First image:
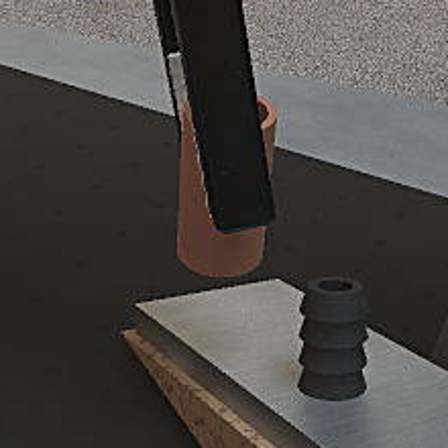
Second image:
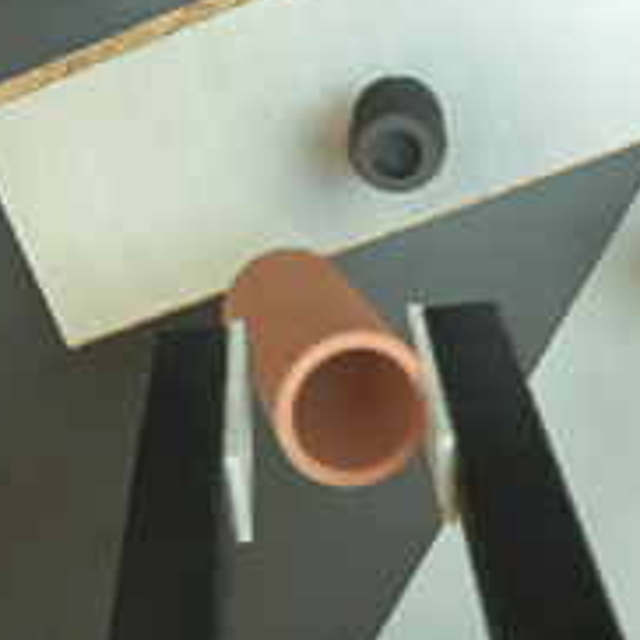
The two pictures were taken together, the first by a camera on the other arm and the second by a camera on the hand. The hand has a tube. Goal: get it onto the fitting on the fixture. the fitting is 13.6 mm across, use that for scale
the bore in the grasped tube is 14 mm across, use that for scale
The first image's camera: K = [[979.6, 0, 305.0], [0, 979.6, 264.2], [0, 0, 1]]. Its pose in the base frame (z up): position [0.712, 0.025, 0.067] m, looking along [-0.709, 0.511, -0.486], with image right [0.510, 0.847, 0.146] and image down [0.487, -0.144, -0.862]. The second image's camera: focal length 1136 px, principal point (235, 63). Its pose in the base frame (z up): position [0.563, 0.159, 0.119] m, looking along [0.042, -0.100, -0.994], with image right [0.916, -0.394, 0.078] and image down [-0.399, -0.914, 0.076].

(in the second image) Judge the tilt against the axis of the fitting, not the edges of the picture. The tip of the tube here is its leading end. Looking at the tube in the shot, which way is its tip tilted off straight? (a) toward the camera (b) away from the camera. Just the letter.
b
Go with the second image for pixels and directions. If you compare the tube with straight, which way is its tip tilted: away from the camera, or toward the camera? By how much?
Away from the camera, 5 degrees
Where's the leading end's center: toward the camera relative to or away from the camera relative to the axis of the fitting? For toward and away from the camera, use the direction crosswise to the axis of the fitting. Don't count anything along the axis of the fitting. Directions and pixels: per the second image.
Away
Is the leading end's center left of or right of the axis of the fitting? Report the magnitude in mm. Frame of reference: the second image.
Left, 11 mm
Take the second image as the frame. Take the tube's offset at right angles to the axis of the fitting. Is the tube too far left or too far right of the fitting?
left
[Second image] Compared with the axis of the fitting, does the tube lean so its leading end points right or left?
Left
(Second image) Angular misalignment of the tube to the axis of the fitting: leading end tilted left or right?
Left
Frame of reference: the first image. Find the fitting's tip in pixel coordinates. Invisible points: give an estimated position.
(335, 285)
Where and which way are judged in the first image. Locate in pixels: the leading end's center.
(220, 252)
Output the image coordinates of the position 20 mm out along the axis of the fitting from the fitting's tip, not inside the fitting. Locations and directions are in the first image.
(338, 183)
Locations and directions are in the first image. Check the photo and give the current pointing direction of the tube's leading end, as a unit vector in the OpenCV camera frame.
[-0.11, 0.80, 0.58]
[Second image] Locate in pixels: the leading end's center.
(286, 308)
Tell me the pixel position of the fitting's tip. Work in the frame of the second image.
(396, 154)
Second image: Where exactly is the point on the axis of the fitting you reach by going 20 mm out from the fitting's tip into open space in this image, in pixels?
(395, 197)
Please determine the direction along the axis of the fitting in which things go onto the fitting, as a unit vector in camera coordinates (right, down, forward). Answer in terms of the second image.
[0.14, -0.17, 0.97]
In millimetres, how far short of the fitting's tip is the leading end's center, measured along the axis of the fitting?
3 mm
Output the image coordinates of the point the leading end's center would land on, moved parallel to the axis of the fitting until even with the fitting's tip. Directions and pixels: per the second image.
(288, 300)
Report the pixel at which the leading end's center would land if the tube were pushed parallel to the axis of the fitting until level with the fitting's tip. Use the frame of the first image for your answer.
(220, 266)
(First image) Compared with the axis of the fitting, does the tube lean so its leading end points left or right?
Left
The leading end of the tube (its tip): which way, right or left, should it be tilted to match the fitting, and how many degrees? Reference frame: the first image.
Right, 5°
